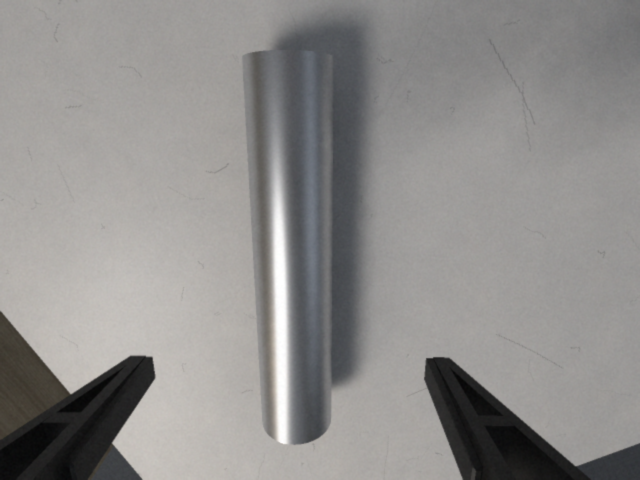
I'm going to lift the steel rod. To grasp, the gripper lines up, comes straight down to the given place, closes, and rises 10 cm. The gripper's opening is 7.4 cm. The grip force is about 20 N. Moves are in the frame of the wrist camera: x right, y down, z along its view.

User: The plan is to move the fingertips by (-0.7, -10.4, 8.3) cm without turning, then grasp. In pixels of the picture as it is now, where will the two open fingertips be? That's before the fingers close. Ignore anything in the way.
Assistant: (213, 99) and (364, 98)

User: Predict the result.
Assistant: It swings in the fingers, since they grip too far from its center of mass.
